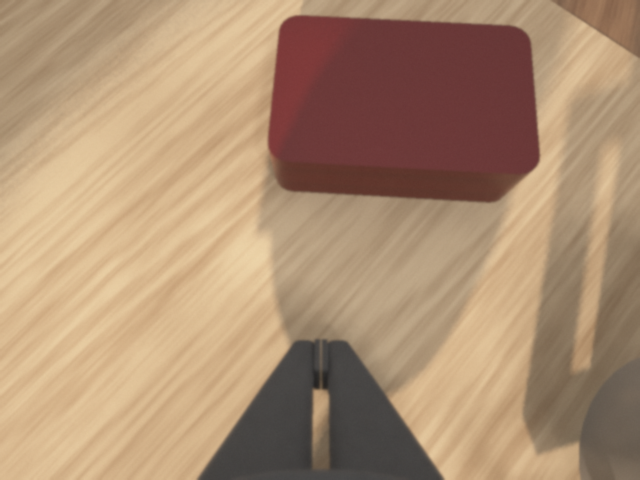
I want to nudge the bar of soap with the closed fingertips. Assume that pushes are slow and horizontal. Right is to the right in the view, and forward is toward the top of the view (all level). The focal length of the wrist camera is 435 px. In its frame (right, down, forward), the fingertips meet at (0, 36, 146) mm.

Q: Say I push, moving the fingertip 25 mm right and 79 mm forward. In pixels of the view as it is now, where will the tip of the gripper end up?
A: (386, 137)

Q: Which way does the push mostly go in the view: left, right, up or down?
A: up

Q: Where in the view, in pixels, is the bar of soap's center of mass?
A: (397, 111)

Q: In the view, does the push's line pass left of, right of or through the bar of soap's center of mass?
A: Through it

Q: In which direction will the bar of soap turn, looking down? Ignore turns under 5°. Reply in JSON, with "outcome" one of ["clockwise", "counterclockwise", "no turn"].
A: {"outcome": "no turn"}
